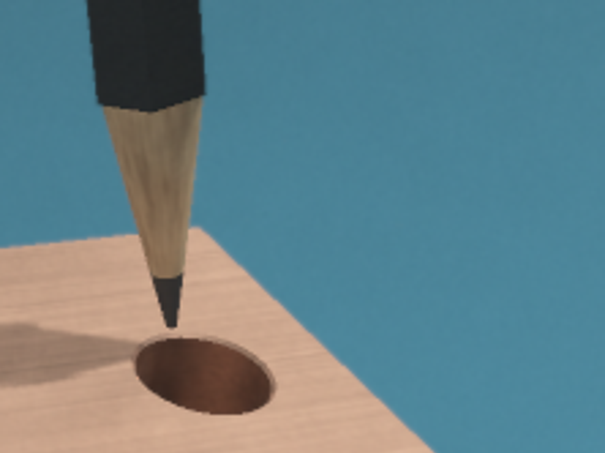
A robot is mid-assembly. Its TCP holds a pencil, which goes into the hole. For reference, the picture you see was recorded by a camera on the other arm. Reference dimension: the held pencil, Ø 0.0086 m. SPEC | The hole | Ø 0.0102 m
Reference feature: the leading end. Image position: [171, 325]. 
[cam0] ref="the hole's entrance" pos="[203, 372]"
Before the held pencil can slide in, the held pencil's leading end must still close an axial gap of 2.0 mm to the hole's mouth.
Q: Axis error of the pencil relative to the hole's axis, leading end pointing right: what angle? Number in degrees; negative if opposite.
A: 14

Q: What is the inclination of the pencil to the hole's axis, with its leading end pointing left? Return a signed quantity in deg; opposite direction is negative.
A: -14

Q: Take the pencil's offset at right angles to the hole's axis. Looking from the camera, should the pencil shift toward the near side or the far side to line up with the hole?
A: Near side
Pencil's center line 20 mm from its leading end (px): [151, 87]
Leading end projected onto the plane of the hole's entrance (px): [167, 346]
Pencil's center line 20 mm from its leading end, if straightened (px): [223, 87]
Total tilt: 14°
